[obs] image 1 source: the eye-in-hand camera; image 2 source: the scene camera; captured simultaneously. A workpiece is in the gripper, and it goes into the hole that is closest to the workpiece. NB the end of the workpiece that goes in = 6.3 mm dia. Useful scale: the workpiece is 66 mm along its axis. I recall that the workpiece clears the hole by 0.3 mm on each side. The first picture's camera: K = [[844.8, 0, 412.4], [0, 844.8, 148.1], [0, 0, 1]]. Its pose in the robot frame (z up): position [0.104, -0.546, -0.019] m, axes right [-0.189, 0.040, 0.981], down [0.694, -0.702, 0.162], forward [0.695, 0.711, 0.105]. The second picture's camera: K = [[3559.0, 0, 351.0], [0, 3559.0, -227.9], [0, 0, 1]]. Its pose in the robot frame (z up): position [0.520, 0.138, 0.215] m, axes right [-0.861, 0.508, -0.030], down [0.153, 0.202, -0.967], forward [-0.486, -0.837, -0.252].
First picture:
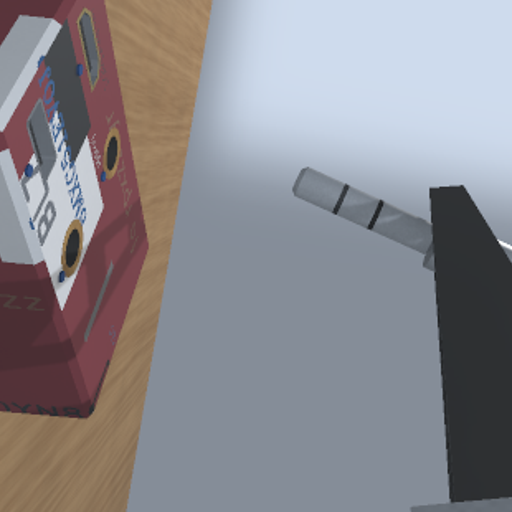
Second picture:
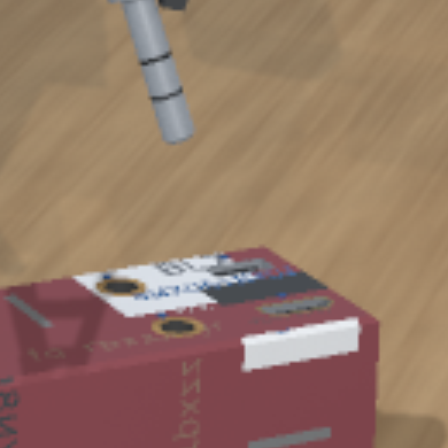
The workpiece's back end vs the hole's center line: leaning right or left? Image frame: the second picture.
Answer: Left

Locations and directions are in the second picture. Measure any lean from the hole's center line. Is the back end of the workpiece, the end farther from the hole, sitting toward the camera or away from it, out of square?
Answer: Away from it

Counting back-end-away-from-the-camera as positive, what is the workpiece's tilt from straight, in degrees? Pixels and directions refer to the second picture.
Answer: 3.7 degrees

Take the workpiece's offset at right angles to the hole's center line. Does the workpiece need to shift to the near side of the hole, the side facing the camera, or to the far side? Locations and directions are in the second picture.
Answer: near
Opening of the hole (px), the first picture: (111, 153)
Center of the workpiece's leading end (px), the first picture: (296, 179)
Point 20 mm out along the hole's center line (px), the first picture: (213, 163)
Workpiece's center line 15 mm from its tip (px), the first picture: (366, 210)
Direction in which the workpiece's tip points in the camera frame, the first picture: [-0.91, -0.42, -0.07]
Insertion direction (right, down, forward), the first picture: [-0.99, -0.10, -0.05]
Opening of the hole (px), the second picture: (177, 327)
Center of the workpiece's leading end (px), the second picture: (180, 139)
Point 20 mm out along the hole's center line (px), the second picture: (180, 228)
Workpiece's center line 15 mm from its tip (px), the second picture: (158, 66)
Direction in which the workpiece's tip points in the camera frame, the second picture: [0.28, 0.95, 0.15]
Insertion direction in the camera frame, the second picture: [-0.04, 0.98, 0.21]
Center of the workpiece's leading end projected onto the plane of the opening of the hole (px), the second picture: (174, 322)
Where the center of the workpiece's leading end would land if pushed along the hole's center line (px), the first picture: (107, 160)
